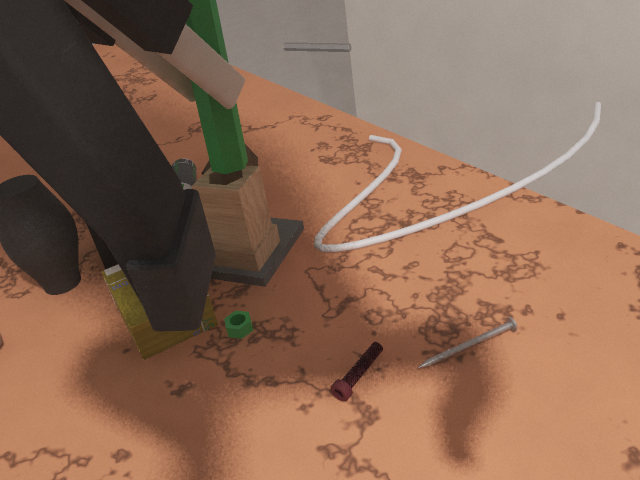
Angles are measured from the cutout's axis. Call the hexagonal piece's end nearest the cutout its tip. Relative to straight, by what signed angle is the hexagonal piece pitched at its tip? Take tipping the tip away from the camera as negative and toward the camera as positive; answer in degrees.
+3.6°
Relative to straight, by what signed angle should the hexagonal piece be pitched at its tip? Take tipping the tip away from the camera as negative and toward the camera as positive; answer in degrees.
-3.6°
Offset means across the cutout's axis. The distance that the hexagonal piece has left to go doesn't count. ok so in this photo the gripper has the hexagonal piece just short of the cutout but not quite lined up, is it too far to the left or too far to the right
too far to the right
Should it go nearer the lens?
Yes
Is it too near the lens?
No
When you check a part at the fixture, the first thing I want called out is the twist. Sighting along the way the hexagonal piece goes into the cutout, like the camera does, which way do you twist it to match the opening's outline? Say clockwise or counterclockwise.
counterclockwise
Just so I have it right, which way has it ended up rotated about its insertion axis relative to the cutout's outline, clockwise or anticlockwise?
Clockwise
